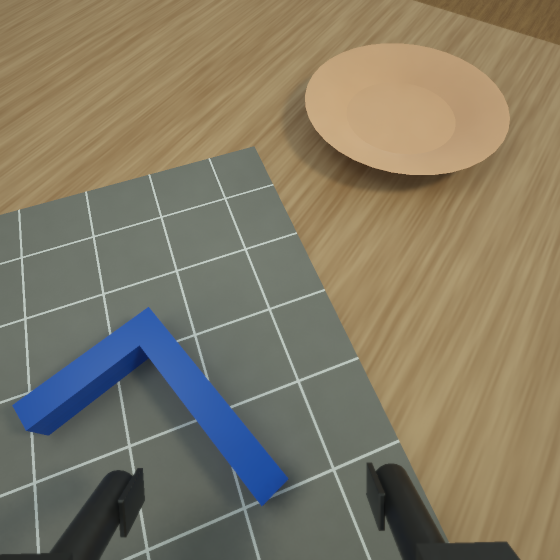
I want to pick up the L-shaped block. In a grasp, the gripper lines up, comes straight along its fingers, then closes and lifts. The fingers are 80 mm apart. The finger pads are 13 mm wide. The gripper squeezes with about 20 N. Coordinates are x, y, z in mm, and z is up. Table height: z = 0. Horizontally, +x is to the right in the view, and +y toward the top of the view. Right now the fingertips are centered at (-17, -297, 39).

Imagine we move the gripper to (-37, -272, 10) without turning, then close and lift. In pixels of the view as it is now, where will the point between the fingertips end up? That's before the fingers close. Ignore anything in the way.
(218, 422)

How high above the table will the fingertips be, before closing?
10 mm

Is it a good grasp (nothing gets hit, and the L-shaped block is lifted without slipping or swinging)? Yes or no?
Yes

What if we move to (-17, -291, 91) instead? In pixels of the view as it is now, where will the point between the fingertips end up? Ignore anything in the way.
(242, 452)

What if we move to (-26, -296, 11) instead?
(238, 479)

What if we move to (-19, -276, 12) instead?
(255, 429)

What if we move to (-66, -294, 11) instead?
(145, 475)
